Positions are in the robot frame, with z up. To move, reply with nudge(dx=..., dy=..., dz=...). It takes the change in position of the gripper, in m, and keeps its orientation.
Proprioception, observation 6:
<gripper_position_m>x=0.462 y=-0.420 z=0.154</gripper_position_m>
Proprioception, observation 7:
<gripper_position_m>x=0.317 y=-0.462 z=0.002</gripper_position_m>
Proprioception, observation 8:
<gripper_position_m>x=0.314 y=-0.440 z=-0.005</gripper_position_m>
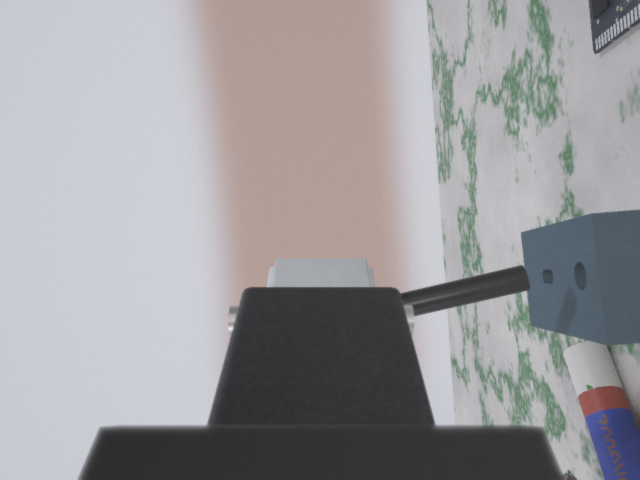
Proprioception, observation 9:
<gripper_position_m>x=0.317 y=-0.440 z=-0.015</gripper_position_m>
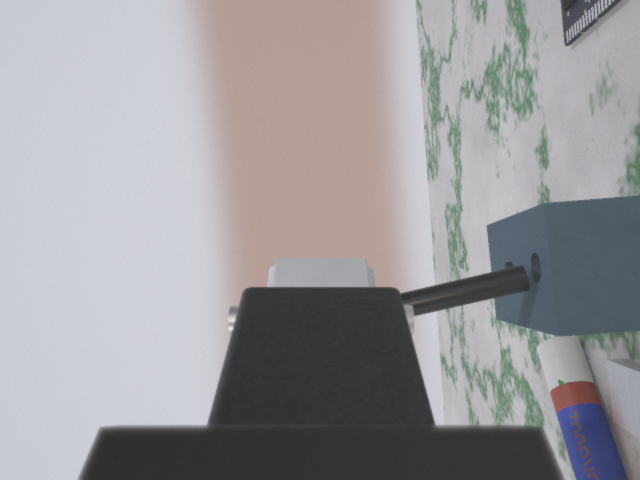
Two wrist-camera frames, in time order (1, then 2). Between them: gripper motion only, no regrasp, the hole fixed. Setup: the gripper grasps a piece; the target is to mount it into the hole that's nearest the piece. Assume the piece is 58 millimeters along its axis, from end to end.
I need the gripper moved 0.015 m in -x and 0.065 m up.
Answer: nudge(dx=-0.015, dy=0.000, dz=0.065)

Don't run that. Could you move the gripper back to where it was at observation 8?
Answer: nudge(dx=-0.003, dy=0.000, dz=0.010)
